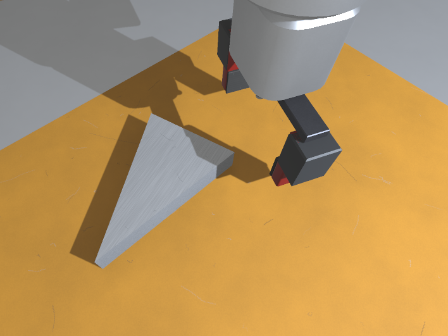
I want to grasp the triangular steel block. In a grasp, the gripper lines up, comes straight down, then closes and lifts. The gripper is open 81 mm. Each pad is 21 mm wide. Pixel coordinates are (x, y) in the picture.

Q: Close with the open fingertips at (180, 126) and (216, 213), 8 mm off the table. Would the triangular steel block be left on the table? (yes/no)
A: yes
